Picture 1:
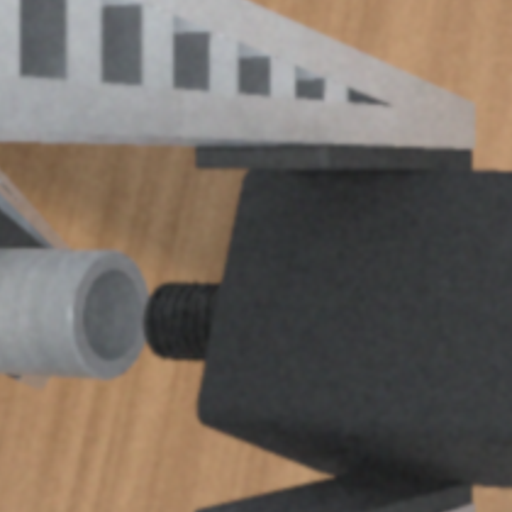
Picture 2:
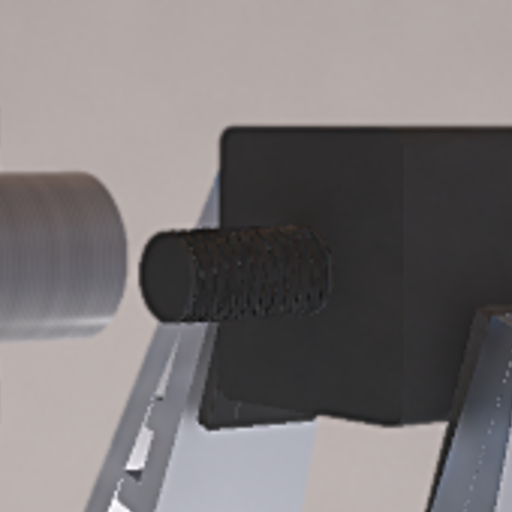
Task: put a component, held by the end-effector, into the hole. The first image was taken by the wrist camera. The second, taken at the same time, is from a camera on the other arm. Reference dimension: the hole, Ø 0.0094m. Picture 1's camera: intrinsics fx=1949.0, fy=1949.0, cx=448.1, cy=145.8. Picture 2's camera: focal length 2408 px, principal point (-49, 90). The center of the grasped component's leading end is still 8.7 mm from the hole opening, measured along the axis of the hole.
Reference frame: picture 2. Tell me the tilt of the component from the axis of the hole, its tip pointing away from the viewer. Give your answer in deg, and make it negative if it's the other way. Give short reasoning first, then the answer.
Tip at (163, 277)
30 mm back along its center line: (437, 263)
If it were straight, that would be at (438, 263)
The difference has a component of 1.3 px away from the viewer
At about 7.74 px/mm, that's 1.3 / 7.74 = 0.2 mm
Its rear end leans asin(0.2 / 30) = 0° that way
Answer: 0

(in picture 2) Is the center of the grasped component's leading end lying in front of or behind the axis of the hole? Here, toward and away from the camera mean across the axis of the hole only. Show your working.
Picture 2: tip at (163, 277), hole at (83, 254)
Picture 1: tip at (165, 320), hole at (112, 314)
Let g be the gap along the axis, d the offset away from picture 2's camera, and s the offset downward in picture 2
s ≈ 2.2 mm
In picture 2 it looks 6.5 mm out along the axis: 0.83 g - 0.56 d = 6.5
In picture 1 it looks 0.4 mm across the axis (down is positive): 0.94 d - 0.34 s = 0.4
Solving: g = 8.7 mm, d = 1.2 mm
Answer: behind

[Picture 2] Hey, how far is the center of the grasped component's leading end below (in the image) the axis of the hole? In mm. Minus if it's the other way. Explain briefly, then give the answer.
Tip at (163, 277), hole at (83, 254)
Gap along the axis ≈ 8.7 mm
Pushed straight in, it lands at (76, 281)
Its miss has a component of 26.9 px toward the bottom of the picture
Scale that way ≈ 12.51 px/mm
Offset = 26.9 / 12.51 = 2.2 mm
Answer: +2.2

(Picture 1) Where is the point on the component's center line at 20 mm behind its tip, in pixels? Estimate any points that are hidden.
(334, 327)

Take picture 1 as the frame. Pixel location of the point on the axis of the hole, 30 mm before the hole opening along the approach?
(359, 323)

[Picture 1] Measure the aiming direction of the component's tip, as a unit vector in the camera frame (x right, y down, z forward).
[-0.87, 0.01, 0.49]

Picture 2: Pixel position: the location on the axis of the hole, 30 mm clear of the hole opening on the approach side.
(371, 242)

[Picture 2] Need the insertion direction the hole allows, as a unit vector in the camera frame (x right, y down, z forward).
[-0.86, 0.00, -0.51]

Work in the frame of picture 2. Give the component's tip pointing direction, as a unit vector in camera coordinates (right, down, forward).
[-0.85, 0.00, -0.52]

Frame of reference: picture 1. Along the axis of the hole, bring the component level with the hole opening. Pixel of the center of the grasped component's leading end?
(97, 317)
